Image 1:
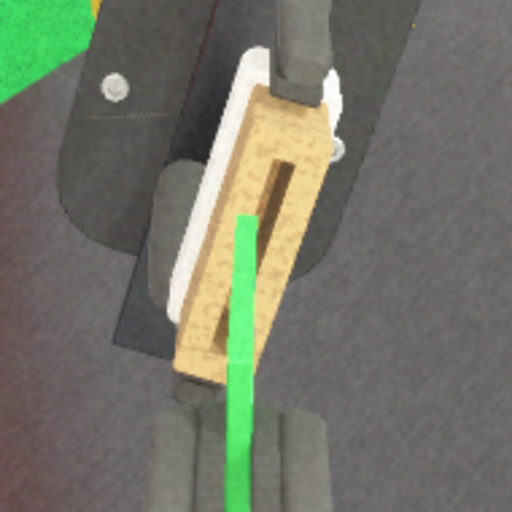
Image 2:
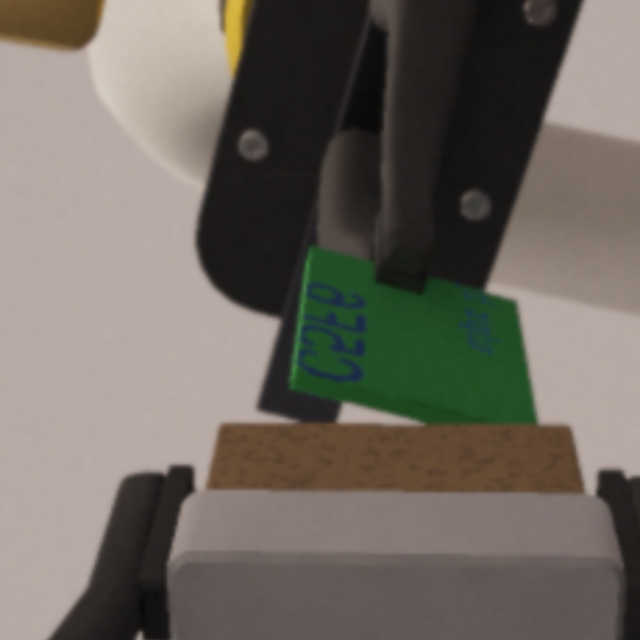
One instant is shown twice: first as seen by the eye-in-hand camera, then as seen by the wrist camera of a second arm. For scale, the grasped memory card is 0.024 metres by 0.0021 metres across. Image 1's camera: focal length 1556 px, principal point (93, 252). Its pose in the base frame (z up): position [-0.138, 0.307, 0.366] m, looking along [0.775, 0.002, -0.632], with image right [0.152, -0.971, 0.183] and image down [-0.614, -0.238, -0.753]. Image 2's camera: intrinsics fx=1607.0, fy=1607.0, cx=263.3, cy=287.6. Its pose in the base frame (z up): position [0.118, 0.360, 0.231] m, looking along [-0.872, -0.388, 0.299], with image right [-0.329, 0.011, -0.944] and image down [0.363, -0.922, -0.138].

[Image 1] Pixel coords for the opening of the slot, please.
(250, 261)
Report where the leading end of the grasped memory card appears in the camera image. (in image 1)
(244, 321)
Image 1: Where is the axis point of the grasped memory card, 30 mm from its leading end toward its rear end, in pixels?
(238, 474)
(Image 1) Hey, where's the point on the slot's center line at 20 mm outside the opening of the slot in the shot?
(249, 344)
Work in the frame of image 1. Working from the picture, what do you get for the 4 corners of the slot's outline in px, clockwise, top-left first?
(273, 157), (296, 164), (229, 358), (207, 352)
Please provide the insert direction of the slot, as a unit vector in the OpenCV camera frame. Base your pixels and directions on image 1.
[0.10, -0.40, 0.91]
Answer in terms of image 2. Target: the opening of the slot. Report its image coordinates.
(393, 468)
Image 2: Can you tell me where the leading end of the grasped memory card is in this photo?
(415, 411)
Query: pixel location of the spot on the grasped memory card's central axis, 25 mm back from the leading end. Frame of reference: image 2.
(412, 305)
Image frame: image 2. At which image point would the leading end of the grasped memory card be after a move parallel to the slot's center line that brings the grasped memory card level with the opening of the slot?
(416, 469)
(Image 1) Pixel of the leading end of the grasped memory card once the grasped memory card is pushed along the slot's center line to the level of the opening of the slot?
(245, 277)
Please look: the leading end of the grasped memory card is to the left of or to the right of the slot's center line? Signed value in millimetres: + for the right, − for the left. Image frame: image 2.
2.0
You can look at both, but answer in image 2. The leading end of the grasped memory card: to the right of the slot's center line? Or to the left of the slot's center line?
Right
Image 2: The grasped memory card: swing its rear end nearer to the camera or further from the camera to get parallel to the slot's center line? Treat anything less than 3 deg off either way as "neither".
neither
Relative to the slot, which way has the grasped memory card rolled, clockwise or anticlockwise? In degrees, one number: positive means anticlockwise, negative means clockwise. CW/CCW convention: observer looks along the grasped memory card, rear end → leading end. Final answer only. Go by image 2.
16
